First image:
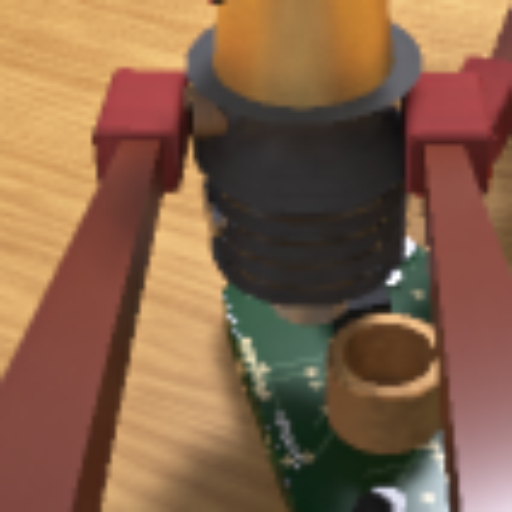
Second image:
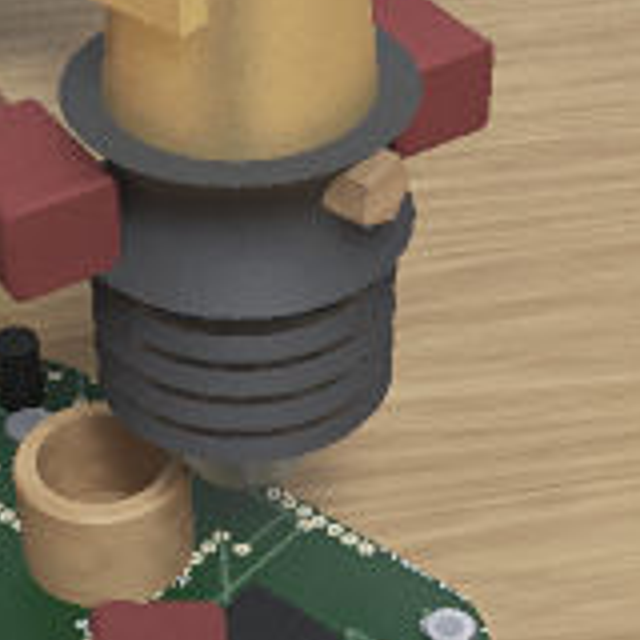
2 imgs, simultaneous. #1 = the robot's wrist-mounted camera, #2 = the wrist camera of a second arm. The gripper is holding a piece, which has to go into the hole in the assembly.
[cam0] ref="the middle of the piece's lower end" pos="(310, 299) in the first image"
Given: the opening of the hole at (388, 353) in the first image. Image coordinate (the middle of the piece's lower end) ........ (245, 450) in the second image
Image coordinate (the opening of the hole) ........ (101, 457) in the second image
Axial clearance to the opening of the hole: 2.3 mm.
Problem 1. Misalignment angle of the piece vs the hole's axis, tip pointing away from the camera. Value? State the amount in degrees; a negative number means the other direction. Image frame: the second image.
0
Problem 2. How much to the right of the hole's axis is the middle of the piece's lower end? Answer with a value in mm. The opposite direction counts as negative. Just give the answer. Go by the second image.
13.8
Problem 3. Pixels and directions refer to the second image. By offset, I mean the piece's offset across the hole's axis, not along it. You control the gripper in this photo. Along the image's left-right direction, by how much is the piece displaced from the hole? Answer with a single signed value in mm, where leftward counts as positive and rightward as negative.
-13.8 mm
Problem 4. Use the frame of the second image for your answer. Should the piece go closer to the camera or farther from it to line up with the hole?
Farther
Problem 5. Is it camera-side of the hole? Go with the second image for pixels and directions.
Yes.
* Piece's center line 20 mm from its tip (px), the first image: (307, 189)
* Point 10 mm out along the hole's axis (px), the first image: (390, 301)
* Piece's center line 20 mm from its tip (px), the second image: (242, 281)
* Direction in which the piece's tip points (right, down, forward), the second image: [0.04, 0.78, 0.62]
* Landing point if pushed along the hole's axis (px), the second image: (246, 468)
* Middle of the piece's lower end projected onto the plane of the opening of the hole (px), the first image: (310, 311)
